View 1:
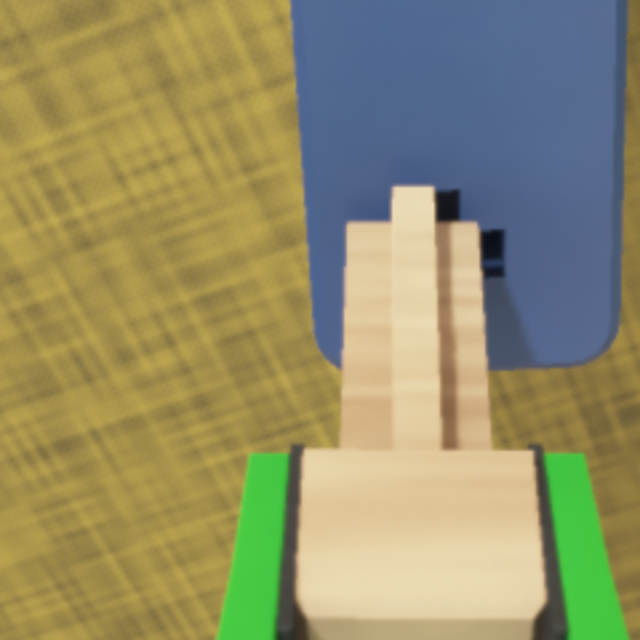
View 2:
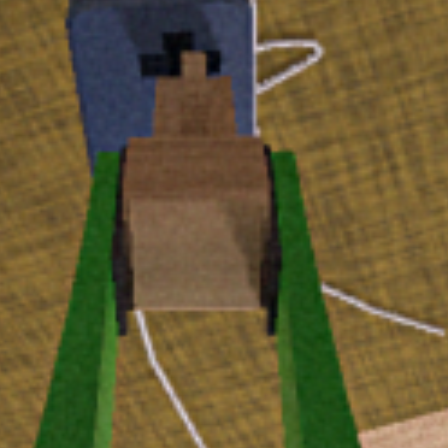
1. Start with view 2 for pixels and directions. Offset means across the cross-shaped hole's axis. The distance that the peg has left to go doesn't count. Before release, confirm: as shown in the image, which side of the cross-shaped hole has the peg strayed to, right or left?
Right
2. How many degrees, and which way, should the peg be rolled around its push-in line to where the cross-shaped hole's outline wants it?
2.6° counterclockwise.
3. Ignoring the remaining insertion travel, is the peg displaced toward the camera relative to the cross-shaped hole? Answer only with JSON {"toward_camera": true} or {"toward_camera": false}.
{"toward_camera": false}
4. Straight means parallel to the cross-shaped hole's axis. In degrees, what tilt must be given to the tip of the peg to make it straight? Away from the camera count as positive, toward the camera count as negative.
-15.8°
